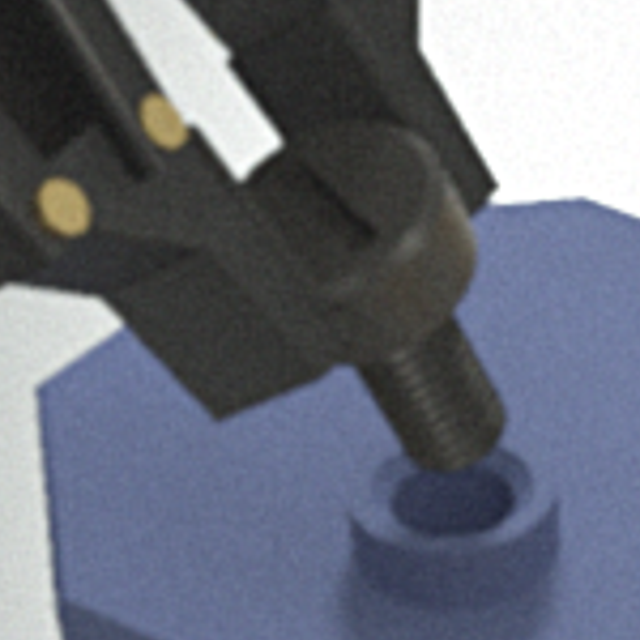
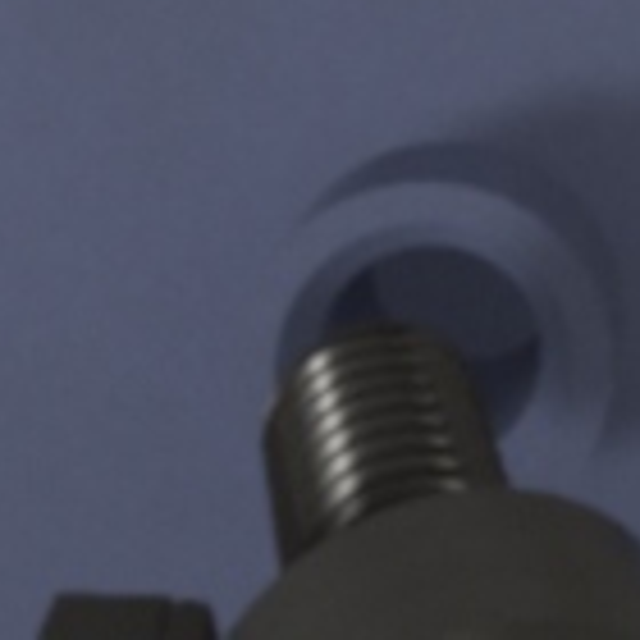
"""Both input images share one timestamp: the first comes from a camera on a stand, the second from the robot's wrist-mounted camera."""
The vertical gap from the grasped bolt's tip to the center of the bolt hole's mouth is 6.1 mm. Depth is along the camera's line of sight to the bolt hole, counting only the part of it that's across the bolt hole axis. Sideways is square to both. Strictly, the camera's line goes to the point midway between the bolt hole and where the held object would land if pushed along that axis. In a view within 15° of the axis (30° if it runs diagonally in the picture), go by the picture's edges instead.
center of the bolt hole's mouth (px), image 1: (451, 486)
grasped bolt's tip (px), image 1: (455, 430)
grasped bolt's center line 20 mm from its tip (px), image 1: (385, 309)
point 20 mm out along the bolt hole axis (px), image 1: (437, 330)
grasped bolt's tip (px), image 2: (369, 413)
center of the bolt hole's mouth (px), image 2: (424, 368)
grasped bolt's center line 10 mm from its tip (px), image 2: (395, 520)
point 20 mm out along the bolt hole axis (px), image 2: (348, 535)
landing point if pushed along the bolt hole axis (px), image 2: (391, 368)
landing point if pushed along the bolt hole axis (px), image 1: (459, 476)

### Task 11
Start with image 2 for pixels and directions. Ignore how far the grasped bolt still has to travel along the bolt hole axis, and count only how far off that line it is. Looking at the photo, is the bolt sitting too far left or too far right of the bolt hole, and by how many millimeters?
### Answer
Too far left, 1.7 mm

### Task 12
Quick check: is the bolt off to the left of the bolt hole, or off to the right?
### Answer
It's off to the left.

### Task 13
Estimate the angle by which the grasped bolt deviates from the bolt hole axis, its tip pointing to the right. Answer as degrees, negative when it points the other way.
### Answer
-21

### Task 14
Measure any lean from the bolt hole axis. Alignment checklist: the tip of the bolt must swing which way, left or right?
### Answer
right

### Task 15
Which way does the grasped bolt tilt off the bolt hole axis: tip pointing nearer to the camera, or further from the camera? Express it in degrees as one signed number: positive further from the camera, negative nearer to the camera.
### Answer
0
